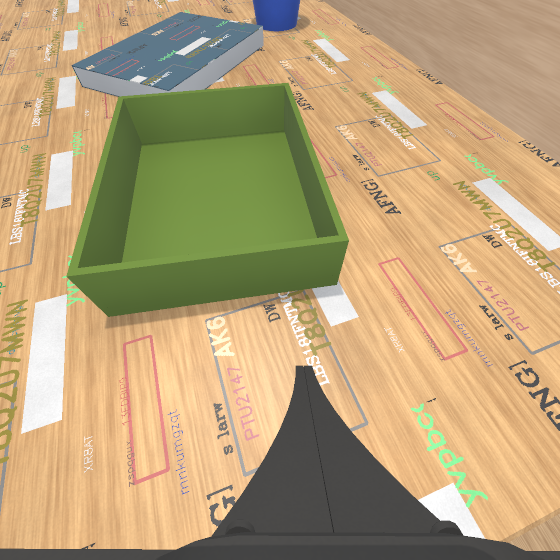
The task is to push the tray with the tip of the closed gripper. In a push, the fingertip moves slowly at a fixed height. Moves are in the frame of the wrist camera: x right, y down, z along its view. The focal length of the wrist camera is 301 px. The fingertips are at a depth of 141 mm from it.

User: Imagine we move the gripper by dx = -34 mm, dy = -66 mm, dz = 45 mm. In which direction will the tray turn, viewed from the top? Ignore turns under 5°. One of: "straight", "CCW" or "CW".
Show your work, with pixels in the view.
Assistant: The push goes from (303, 376) to (241, 247).
In the view, it goes mostly up.
The center of mass is at (216, 187). Projected to the push's height, it's at (218, 195).
The push's line passes through the center of mass.
Pushing up, through the center of mass, slides it with almost no turn.
Answer: straight
